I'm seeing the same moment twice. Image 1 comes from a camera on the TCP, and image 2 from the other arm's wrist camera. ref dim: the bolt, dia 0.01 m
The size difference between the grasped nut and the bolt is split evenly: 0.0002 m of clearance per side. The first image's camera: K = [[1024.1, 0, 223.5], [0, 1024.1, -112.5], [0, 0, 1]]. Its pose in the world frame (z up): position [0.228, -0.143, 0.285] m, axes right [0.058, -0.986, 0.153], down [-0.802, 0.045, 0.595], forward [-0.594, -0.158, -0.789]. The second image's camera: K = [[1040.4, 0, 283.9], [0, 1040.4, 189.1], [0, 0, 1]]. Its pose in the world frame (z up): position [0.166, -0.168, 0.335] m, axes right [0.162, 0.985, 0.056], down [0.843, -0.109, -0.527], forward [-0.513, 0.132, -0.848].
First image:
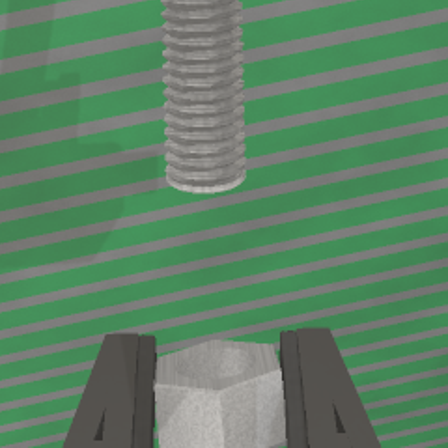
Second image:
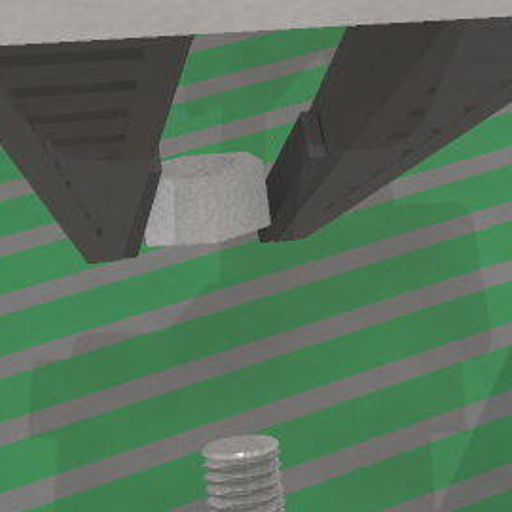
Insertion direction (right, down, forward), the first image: [-0.02, -0.99, -0.10]

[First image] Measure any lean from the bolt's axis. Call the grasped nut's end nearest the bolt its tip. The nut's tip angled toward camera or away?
away

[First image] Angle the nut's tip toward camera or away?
toward
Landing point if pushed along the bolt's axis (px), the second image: [224, 435]
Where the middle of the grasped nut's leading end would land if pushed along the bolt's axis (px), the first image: [211, 161]
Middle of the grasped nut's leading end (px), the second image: [203, 229]
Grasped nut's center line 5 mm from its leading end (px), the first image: [219, 403]
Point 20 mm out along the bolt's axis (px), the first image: [209, 335]
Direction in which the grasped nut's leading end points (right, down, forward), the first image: [-0.10, -0.99, 0.09]
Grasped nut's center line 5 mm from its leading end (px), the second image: [198, 192]

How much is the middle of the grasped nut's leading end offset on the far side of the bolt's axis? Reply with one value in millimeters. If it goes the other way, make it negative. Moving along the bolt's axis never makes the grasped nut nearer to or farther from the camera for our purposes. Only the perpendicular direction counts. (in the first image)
5.8

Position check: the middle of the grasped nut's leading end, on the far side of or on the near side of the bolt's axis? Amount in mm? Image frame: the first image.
5.8 mm to the far side

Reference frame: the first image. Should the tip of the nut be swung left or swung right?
It should be swung right.

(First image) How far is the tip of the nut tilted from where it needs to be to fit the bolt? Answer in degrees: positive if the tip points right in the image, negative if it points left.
-4°
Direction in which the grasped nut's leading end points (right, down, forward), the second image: [0.12, 0.97, 0.20]
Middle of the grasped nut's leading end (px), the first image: [216, 363]
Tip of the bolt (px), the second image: [240, 444]
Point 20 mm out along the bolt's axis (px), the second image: [223, 285]
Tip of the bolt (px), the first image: [205, 178]

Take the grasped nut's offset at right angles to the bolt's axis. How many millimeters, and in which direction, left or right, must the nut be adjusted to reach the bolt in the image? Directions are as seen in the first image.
0.8 mm, left

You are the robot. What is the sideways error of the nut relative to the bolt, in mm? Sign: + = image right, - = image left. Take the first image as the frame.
+0.8 mm

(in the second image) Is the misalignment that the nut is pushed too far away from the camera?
Yes

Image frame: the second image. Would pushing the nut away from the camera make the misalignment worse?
Yes

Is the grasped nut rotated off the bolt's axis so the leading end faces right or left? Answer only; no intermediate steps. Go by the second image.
Right

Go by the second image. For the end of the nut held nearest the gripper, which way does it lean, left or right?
left
